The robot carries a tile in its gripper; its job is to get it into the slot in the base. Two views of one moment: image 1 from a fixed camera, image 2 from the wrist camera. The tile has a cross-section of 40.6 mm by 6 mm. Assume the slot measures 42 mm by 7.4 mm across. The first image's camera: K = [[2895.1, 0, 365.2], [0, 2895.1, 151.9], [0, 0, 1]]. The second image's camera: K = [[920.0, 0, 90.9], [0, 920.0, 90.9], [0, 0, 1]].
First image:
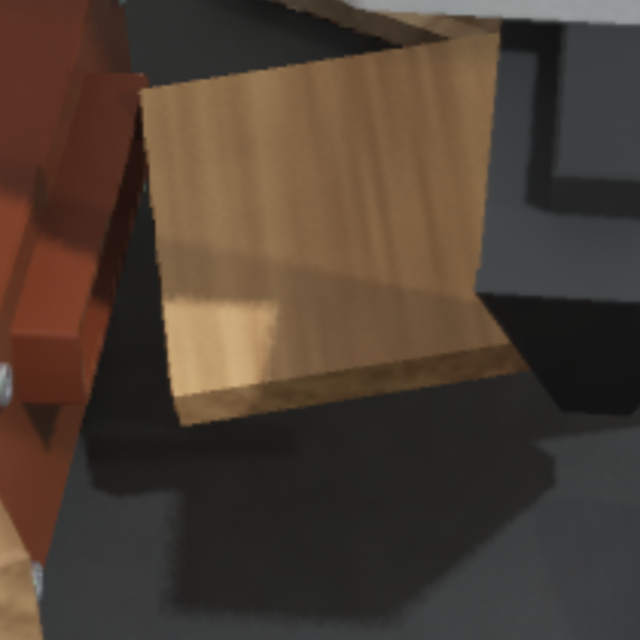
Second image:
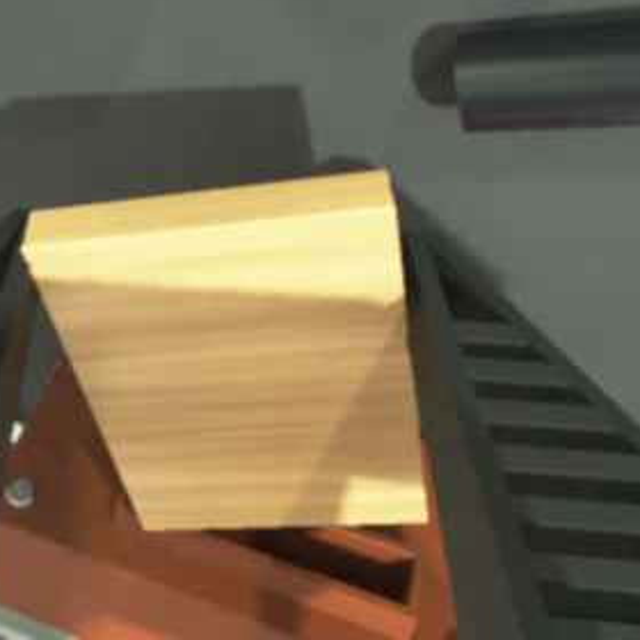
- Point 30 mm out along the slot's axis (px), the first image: [392, 242]
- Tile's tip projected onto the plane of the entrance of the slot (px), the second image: [277, 524]
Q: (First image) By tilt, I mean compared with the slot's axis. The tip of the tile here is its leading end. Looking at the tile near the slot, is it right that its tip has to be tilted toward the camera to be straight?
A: No
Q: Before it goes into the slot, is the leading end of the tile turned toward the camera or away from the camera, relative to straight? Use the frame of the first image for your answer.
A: toward
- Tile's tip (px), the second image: [279, 507]
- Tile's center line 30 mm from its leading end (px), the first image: [431, 209]
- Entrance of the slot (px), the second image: [265, 528]
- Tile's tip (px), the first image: [158, 252]
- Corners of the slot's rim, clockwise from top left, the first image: [146, 89], [152, 140], [87, 388], [80, 335]
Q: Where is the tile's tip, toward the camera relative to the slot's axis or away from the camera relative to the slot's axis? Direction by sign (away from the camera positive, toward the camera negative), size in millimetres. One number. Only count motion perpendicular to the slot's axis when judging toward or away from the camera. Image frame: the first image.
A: -0.3
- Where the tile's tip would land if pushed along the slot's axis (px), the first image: [117, 251]
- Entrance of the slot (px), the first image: [118, 232]
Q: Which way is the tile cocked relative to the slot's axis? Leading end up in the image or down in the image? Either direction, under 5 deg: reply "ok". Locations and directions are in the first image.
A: Down
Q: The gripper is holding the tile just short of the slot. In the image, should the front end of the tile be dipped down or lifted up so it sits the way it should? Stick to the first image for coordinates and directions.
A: up
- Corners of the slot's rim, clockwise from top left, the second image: [141, 461], [413, 556], [407, 605], [125, 502]
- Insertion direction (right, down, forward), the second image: [0.04, 0.81, 0.58]
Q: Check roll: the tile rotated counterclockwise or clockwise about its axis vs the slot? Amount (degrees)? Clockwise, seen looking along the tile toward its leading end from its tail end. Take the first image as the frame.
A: Counterclockwise, 16 deg
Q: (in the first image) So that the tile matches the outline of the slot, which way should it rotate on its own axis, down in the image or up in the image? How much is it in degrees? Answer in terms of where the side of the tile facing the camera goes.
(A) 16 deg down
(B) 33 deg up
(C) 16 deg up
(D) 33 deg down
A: C
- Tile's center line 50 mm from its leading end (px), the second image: [218, 279]
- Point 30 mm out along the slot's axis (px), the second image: [280, 405]
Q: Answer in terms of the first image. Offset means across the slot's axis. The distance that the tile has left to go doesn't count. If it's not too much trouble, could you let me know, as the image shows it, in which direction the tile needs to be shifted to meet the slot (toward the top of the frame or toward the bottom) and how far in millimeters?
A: Toward the top of the frame, 2.0 mm
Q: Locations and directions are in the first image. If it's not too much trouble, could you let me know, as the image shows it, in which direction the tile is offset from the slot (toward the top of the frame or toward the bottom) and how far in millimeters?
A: Toward the bottom of the frame, 2.0 mm
